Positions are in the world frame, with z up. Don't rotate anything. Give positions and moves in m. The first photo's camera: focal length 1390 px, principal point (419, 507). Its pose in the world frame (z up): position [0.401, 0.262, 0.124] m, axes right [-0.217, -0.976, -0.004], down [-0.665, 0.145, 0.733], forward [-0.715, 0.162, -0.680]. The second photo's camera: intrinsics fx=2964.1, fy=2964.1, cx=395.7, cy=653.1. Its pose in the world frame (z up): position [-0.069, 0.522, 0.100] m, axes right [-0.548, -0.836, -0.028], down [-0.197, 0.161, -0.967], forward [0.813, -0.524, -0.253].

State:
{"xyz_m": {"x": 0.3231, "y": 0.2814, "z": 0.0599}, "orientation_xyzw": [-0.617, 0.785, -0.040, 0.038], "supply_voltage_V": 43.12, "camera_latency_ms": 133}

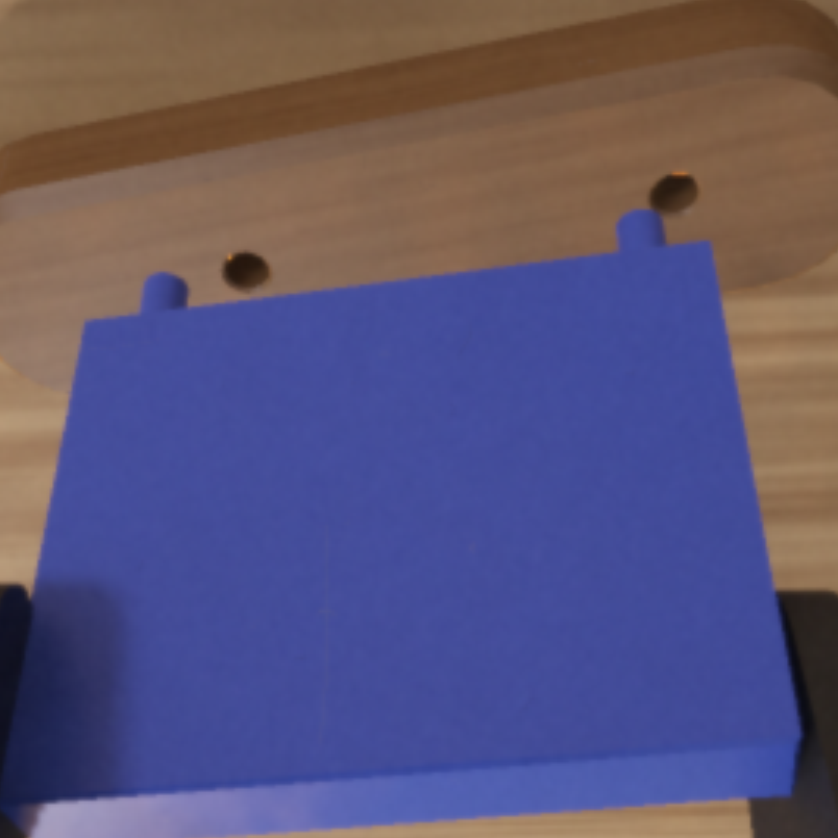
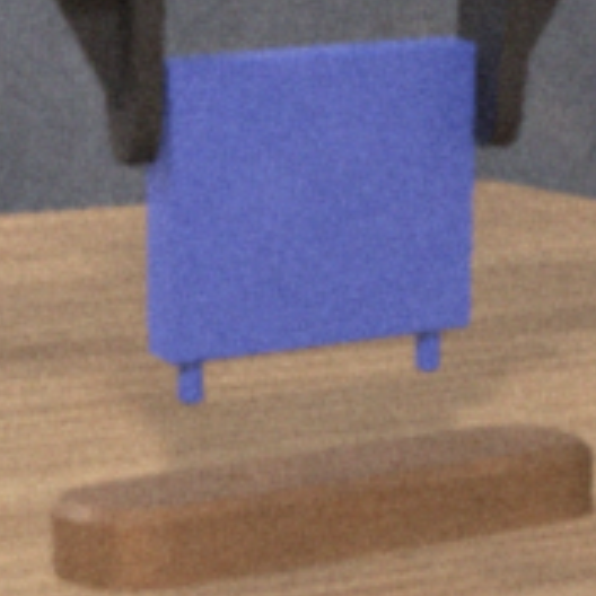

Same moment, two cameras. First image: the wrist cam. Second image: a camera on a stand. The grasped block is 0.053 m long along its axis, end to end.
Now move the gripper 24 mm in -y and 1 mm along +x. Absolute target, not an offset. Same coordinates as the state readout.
{"x": 0.3241, "y": 0.2574, "z": 0.0599}
